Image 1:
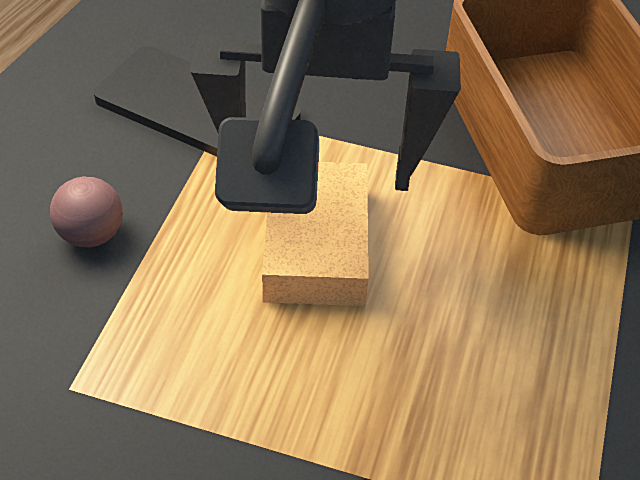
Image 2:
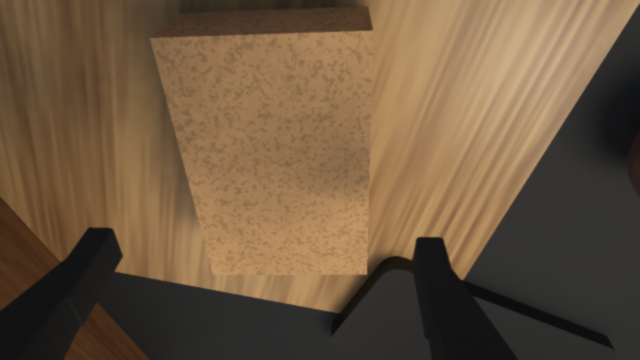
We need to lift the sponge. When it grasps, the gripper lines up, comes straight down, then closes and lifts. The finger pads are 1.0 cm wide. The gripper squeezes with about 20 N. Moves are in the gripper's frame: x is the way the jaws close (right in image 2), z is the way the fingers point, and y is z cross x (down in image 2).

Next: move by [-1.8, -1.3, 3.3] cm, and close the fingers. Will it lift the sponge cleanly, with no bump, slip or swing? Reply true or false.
false

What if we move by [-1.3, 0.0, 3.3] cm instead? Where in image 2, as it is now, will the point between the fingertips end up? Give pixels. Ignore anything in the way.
[243, 184]

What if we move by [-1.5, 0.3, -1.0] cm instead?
[210, 277]

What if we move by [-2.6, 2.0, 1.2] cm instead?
[201, 261]

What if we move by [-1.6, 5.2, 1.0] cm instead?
[236, 323]

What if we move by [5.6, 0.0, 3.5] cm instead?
[428, 186]

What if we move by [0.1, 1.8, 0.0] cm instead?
[271, 285]
